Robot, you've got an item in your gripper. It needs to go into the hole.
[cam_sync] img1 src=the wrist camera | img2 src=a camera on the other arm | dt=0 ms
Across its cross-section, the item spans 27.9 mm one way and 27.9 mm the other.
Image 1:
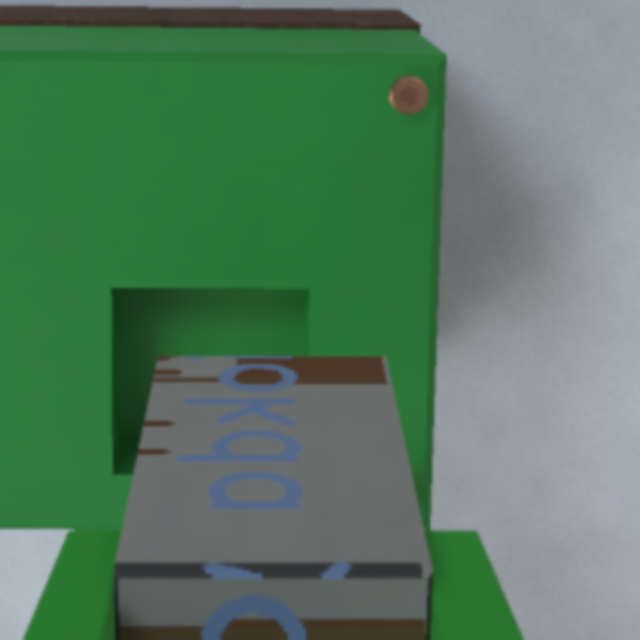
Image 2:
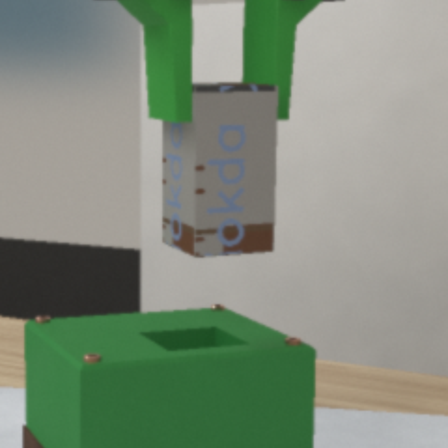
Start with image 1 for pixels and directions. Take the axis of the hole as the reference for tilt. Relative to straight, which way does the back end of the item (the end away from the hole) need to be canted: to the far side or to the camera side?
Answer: Camera side
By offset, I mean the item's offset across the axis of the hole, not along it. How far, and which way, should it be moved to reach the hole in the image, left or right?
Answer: 8.3 mm left
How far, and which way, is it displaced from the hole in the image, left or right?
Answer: 8.3 mm right
